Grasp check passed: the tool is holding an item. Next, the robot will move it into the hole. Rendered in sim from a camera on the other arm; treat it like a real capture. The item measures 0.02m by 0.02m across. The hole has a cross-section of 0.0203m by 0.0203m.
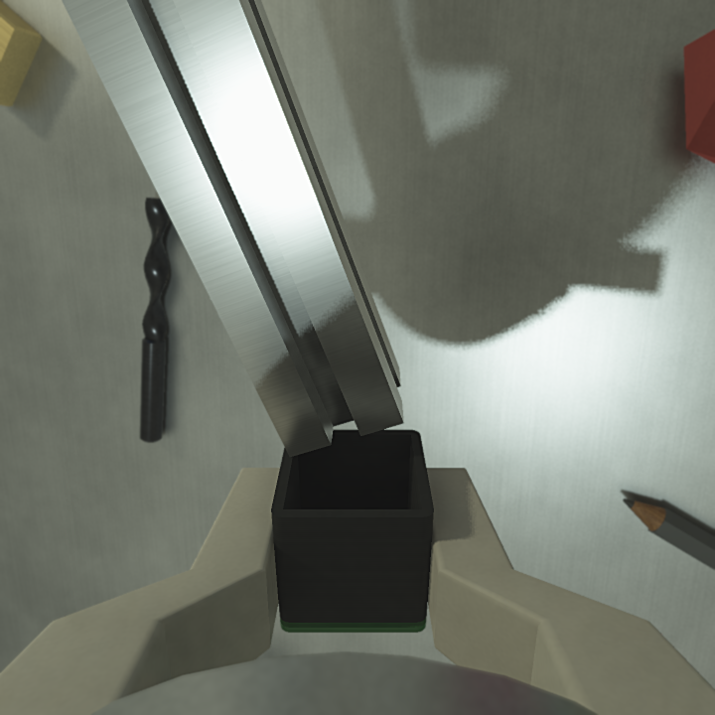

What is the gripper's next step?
Tilt the item's tail end 20° to the right, pivoting on its tip. Move the item 1 mm to the right and 13 mm toward the viewer. Then slide it straight in.

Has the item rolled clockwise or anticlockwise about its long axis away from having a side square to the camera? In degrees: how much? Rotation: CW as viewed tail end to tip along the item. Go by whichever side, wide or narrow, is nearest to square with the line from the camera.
14° clockwise
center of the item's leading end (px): [348, 409]
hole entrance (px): [353, 468]
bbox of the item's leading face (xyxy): [289, 368, 403, 457]
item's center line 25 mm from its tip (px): [294, 283]
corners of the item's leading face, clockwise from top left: [303, 398], [399, 368], [403, 423], [289, 457]
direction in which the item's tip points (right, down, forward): [0.35, 0.85, 0.39]
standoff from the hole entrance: 4 mm
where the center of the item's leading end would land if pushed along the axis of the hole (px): [348, 427]
